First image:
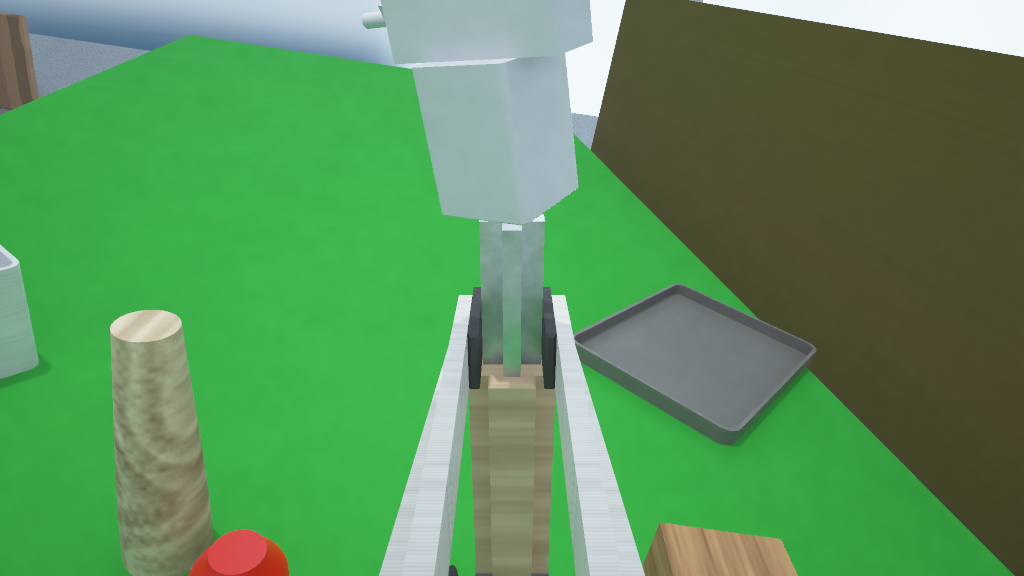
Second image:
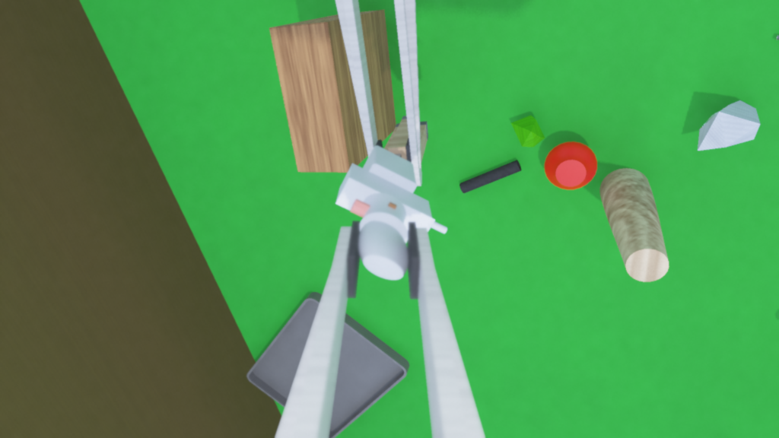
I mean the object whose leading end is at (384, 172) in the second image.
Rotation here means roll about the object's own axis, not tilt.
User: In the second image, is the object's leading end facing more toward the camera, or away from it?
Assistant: Away
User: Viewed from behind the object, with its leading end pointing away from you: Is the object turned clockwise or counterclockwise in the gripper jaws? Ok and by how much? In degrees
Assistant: 27° clockwise
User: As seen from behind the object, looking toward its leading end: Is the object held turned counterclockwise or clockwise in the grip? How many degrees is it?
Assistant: 27° clockwise
